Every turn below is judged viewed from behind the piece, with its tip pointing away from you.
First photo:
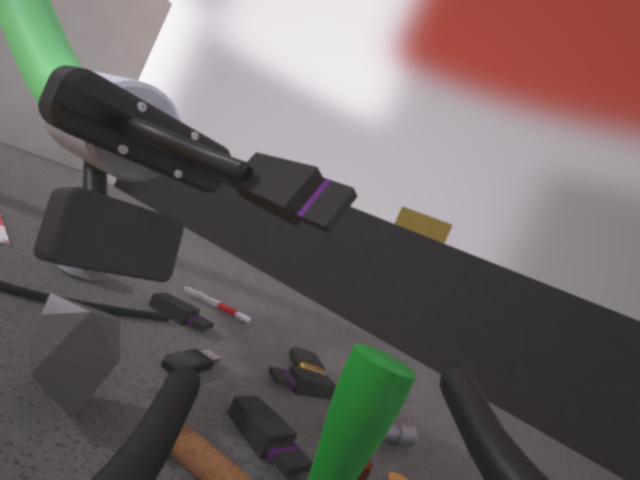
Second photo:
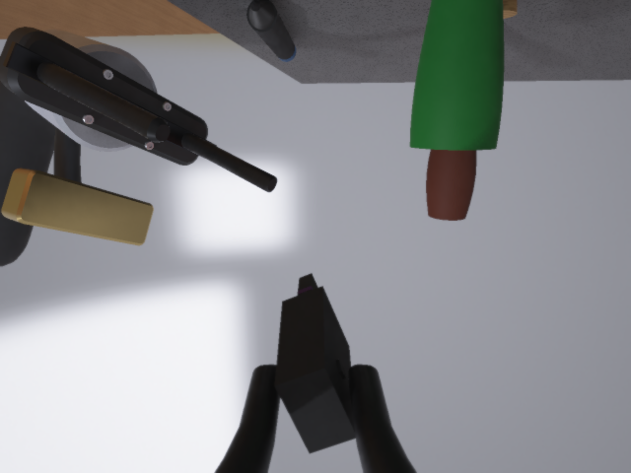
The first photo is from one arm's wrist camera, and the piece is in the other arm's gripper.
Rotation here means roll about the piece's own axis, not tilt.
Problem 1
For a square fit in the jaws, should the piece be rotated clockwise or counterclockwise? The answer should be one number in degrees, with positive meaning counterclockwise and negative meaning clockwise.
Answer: -22

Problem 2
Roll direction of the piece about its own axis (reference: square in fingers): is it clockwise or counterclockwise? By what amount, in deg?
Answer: Counterclockwise, 22 degrees
